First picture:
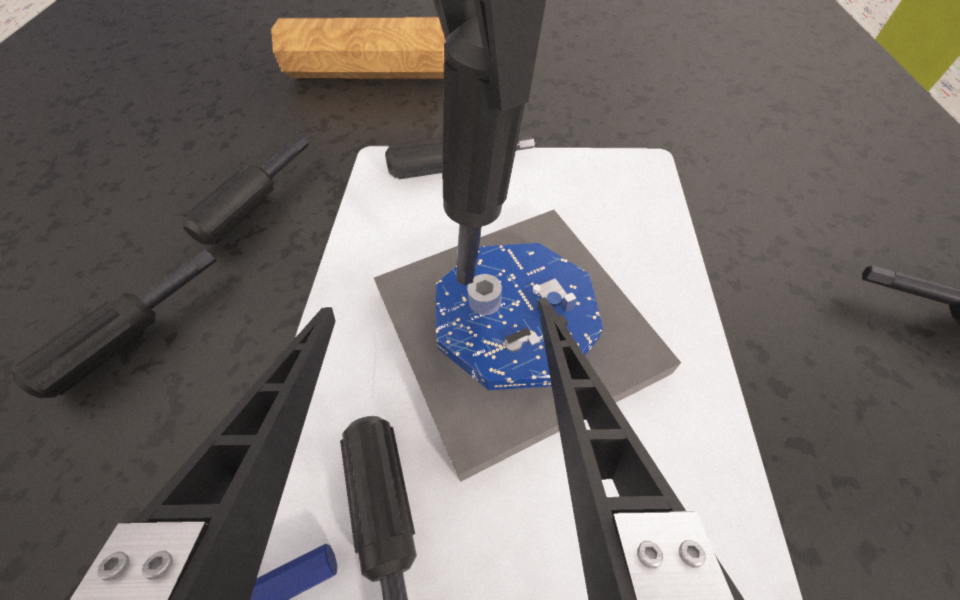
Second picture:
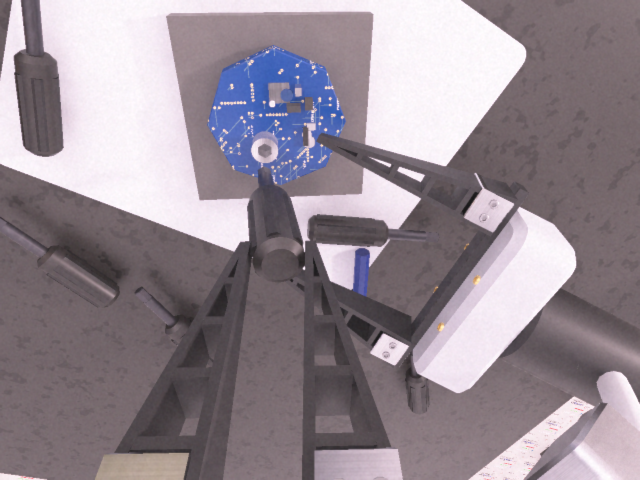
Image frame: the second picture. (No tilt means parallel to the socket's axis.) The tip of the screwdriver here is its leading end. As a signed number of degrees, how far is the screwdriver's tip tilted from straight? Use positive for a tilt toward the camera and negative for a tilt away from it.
-6°

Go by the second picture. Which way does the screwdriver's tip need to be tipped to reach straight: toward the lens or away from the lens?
Toward the lens, by 6°.

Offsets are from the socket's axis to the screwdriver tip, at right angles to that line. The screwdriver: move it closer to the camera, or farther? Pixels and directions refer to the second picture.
Closer

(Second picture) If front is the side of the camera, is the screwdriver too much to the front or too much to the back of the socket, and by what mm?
Too much to the back, 8 mm.

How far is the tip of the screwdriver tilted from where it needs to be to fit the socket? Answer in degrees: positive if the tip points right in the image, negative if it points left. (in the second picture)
-5°

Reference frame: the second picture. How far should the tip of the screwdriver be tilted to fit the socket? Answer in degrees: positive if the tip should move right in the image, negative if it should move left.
+5°
